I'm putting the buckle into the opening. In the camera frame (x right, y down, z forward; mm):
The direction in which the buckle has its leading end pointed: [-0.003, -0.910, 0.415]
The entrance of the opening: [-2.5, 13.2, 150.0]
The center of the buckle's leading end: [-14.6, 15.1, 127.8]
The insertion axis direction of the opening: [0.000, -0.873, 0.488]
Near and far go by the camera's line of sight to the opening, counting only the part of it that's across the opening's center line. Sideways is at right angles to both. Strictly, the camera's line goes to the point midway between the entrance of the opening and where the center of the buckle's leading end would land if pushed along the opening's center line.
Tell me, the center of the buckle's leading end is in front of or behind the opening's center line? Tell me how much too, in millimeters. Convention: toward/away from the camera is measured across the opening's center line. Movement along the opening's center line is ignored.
In front, 18 mm
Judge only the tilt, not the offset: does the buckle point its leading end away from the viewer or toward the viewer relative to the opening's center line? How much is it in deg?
Toward, 5°
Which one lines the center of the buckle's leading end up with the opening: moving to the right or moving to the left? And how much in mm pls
Right, 13 mm
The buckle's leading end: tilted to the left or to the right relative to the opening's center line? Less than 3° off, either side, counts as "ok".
ok
